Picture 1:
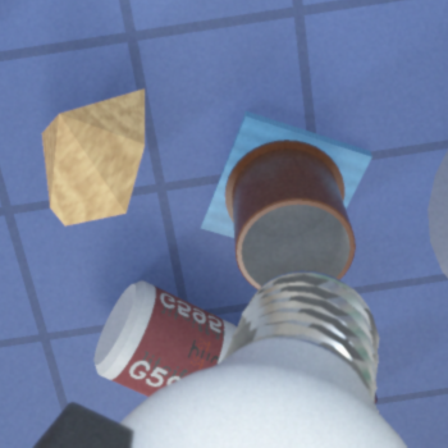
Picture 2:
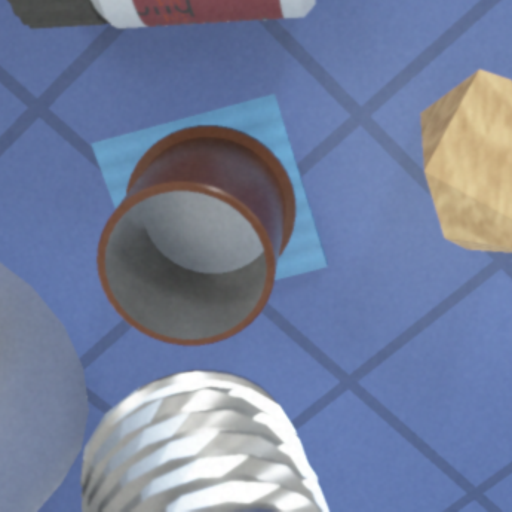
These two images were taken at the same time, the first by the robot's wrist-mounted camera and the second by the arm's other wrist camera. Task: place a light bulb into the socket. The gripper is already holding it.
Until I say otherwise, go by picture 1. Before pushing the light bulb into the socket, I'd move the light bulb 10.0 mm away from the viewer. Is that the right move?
Not yet. Swing the light bulb's back end 12.1° to the right and 13.8° away from the viewer, pivoting on its leading end. Then make that move, and slide it straight in.
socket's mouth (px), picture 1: (295, 251)
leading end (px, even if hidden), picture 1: (309, 330)
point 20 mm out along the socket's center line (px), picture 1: (305, 303)
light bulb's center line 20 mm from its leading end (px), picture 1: (295, 391)
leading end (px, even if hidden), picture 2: (189, 457)
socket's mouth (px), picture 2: (185, 267)
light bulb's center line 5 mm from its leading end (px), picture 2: (195, 484)
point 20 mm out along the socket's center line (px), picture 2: (160, 327)
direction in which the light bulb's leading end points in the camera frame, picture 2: [-0.31, -0.28, 0.91]
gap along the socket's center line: 39.9 mm
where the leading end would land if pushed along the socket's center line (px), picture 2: (231, 303)
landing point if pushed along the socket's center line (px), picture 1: (288, 217)
